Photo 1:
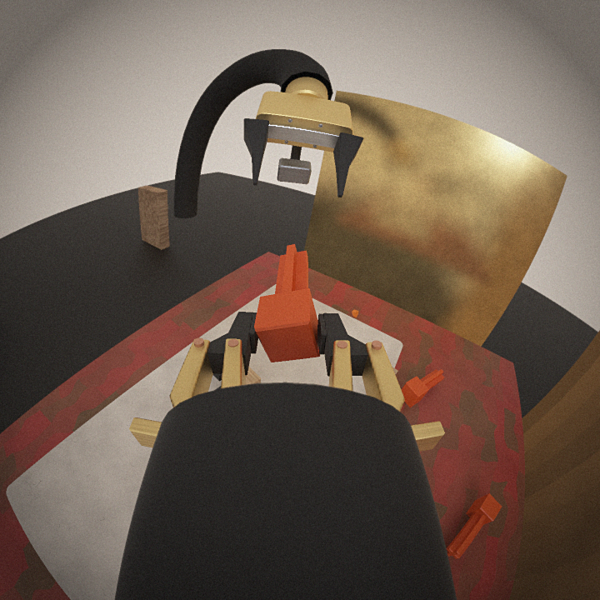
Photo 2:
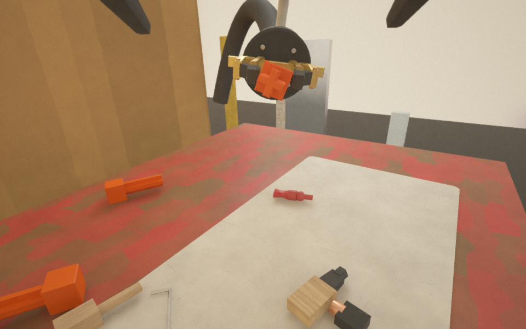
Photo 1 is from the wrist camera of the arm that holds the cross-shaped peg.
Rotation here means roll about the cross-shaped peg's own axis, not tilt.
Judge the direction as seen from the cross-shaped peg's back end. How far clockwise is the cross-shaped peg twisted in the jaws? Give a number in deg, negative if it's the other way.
-15

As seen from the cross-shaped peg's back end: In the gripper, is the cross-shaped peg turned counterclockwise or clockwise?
Counterclockwise

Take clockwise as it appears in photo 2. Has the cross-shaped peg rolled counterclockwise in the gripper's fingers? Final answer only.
No

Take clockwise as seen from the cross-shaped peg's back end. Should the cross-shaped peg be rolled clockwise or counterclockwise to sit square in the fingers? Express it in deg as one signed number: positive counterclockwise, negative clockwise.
-15

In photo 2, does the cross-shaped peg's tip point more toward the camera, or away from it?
Toward
